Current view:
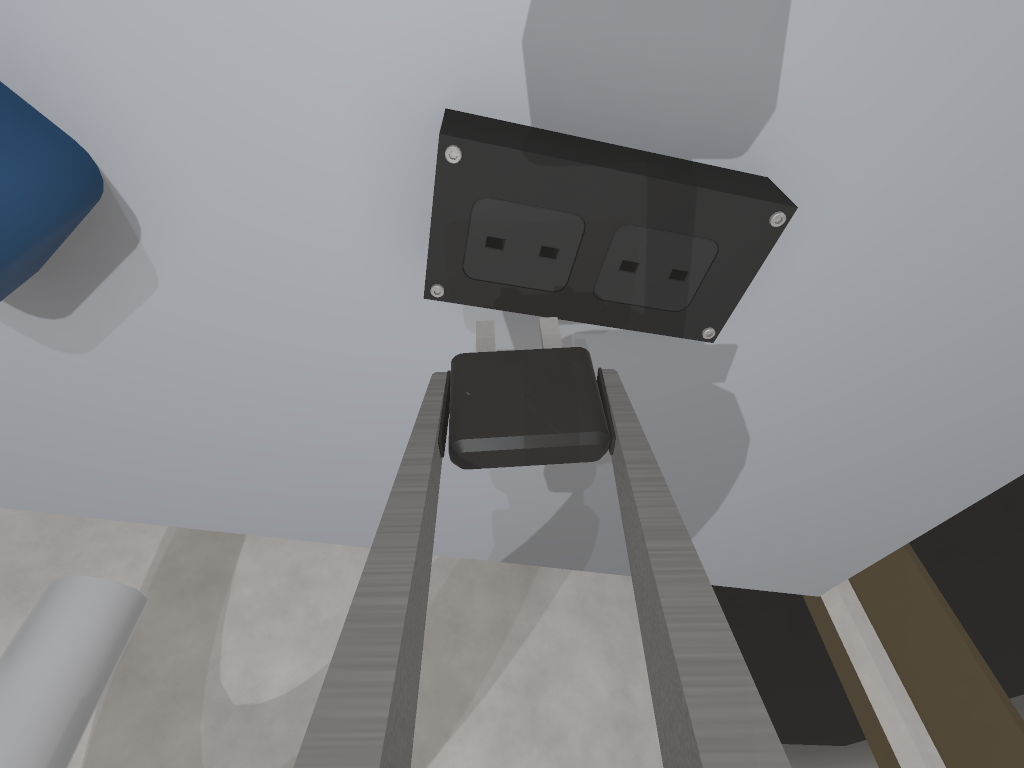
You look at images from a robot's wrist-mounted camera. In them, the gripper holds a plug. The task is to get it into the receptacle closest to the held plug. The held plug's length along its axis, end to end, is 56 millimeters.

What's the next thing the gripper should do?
Swing the plug's back end 3.4 deg towards the camera, pivoting on its tip. Twist it 12.6 deg clockwise, as seen from its back end. Move the plug 4 mm right and 6 mm towards the camera. Then guide it straight in.
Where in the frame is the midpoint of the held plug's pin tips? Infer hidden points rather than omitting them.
[516, 322]
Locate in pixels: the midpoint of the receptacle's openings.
[522, 248]
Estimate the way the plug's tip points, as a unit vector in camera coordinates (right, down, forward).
[-0.06, -0.74, 0.67]
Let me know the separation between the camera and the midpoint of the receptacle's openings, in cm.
20.5 cm
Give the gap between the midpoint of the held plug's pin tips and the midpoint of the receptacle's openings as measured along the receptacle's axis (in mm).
40
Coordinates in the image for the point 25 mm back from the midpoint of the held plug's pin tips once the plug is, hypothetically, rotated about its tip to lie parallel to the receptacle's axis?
[518, 370]
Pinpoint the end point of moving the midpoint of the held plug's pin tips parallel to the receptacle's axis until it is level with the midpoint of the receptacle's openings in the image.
[513, 263]
